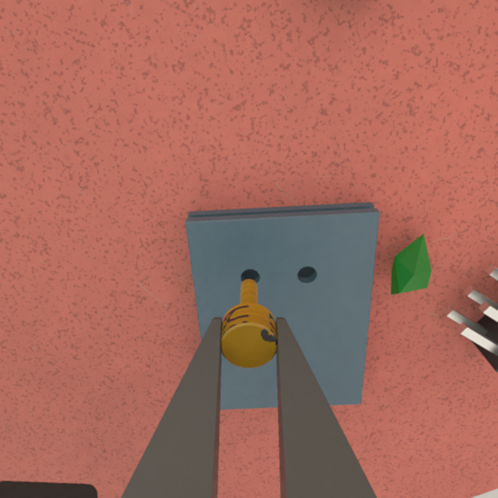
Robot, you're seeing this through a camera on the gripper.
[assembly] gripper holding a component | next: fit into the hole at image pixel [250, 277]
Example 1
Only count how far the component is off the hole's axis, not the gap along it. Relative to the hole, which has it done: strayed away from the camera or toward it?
toward

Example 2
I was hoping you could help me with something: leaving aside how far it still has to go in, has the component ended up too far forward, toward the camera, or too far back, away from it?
forward
